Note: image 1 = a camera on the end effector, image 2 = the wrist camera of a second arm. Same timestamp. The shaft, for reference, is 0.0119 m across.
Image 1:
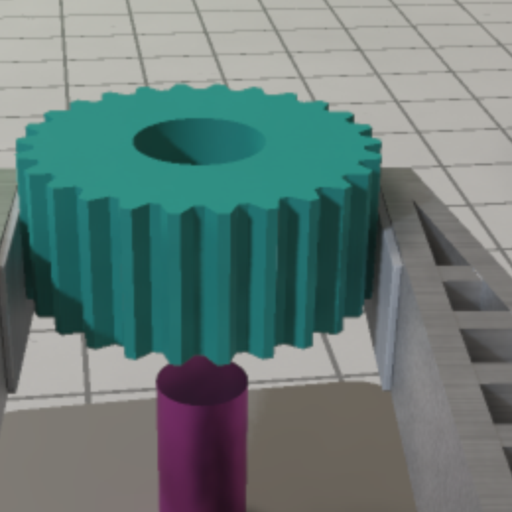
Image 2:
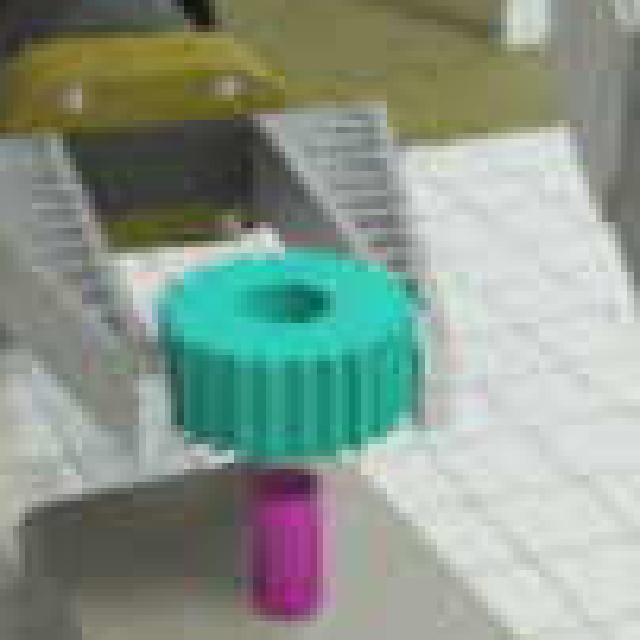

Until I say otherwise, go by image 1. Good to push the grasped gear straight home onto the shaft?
Yes. It's lined up and straight, so slide it straight on.
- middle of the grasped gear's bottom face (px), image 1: (199, 277)
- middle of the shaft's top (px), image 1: (202, 379)
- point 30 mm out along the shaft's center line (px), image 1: (201, 164)
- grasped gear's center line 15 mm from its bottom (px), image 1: (199, 162)
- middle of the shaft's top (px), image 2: (286, 483)
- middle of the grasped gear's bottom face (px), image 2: (285, 399)
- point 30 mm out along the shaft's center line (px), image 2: (284, 320)
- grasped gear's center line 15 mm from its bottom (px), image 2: (285, 317)
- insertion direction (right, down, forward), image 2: [0.02, 0.95, 0.30]
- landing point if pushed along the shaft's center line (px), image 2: (286, 481)
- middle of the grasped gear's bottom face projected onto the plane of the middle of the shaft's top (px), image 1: (200, 383)
